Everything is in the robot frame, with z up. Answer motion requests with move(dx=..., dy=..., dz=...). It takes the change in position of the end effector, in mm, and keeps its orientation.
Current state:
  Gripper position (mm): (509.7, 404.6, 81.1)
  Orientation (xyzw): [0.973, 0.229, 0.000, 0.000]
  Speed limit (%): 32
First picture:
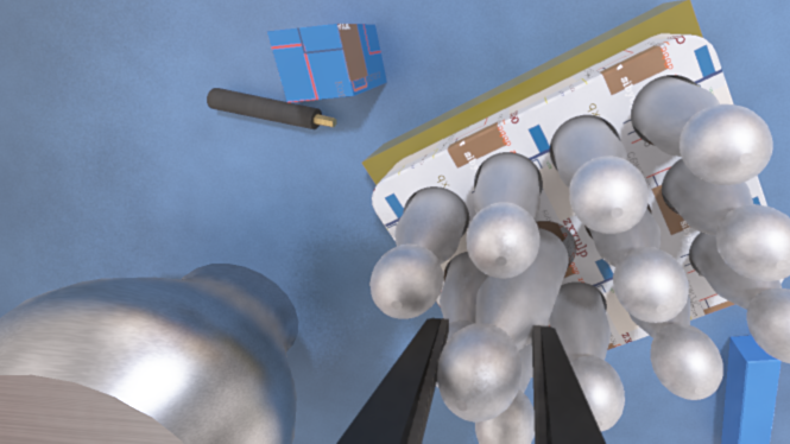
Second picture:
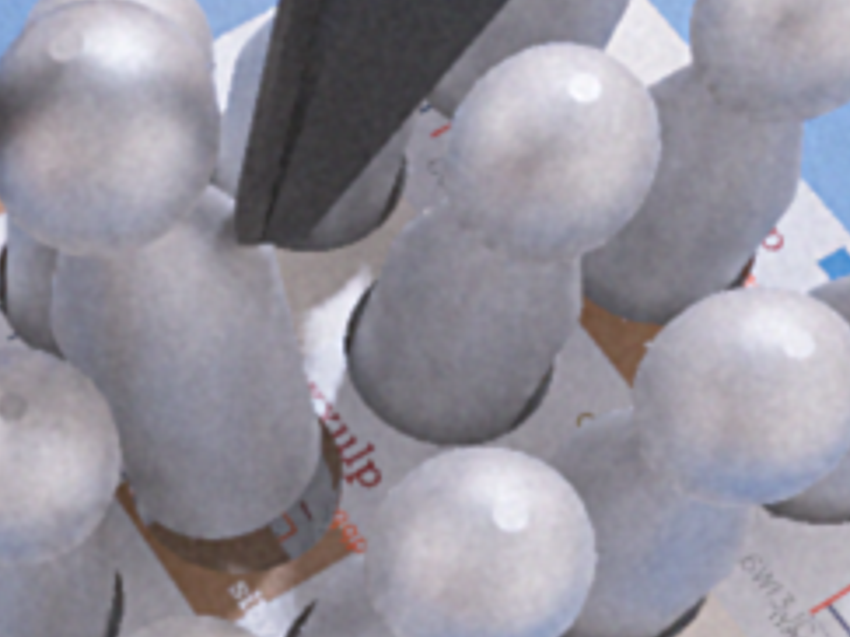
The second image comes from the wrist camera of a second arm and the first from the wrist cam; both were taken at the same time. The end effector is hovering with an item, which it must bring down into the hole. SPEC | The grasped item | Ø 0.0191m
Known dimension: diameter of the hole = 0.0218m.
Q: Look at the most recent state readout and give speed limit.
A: 32%

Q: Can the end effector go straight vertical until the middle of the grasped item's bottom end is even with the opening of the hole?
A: move(dx=0.0, dy=0.0, dz=-4.0)

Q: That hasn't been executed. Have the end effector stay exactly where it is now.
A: move(dx=0.0, dy=0.0, dz=0.0)
